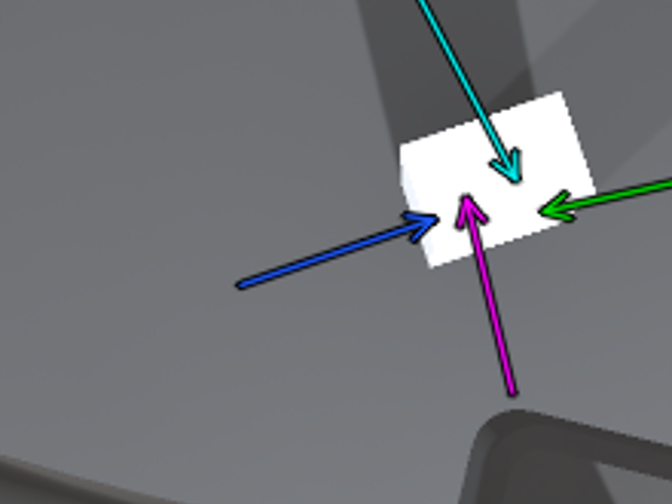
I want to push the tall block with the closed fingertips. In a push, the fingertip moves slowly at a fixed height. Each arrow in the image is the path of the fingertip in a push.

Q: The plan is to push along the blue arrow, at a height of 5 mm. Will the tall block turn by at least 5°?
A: No
